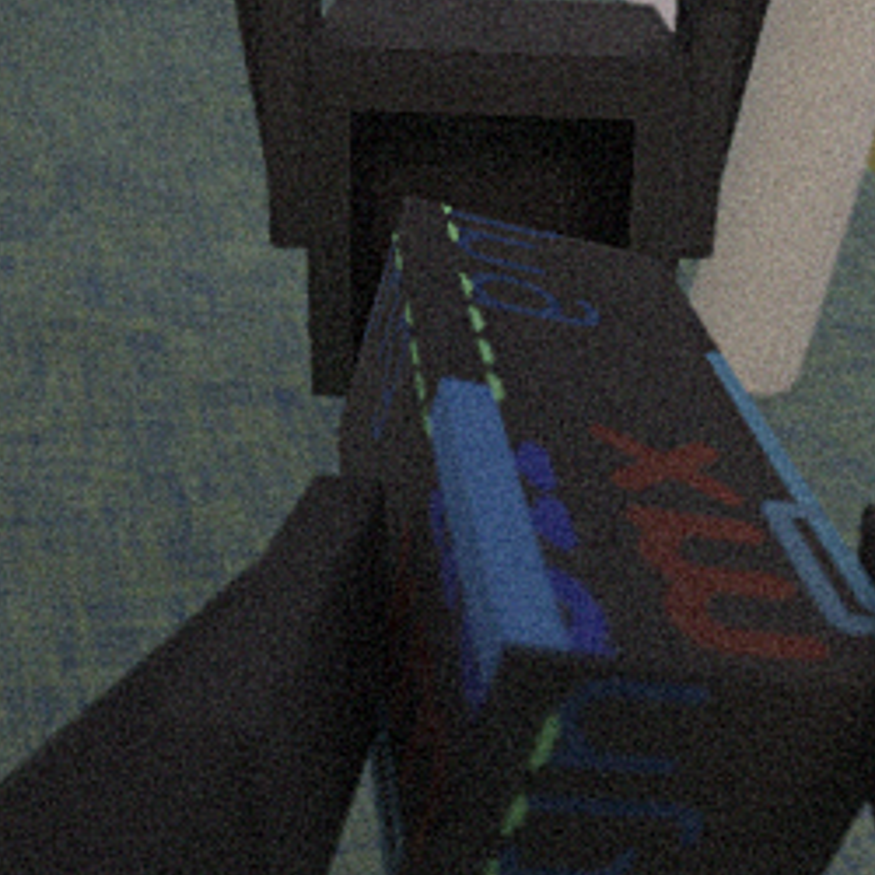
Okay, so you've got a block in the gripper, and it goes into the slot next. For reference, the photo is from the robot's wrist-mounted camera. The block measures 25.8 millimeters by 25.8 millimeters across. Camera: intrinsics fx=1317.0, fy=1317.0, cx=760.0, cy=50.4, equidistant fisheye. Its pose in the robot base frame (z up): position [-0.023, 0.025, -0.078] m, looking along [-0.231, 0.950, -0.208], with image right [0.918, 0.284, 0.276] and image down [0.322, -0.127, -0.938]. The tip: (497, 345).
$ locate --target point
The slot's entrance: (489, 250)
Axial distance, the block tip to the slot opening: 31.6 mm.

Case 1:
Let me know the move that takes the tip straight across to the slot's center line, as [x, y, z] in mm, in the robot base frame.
[-0.1, -0.2, -2.1]
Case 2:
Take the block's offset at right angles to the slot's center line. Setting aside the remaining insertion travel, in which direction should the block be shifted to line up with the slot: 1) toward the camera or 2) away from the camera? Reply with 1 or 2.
2
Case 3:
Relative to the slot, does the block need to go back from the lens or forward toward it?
Back from the lens, 2.0 mm.
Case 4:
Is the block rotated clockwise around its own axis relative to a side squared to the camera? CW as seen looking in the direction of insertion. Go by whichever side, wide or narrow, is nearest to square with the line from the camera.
yes
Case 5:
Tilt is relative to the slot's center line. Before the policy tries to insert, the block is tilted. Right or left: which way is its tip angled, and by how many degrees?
Left, 7.2 degrees
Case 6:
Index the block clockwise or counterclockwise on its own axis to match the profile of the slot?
counterclockwise
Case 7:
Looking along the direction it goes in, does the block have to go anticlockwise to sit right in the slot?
Yes
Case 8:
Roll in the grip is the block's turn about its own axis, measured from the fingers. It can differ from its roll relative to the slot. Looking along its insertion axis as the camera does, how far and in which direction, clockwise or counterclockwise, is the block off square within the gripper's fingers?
It's 16.7° clockwise off square in the fingers.
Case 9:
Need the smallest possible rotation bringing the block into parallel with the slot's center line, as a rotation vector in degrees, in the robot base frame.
[-1, -1, -8]
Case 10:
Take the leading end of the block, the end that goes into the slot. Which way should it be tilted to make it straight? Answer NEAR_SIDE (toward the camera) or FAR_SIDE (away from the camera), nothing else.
FAR_SIDE
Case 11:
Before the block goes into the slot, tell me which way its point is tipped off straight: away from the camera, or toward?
Toward
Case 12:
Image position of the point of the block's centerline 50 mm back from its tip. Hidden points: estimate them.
(610, 691)
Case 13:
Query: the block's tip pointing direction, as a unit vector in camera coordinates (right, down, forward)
[-0.32, -0.26, 0.91]
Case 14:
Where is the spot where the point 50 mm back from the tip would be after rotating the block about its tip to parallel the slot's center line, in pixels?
(512, 667)
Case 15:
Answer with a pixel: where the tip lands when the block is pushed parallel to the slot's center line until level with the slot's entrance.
(494, 234)
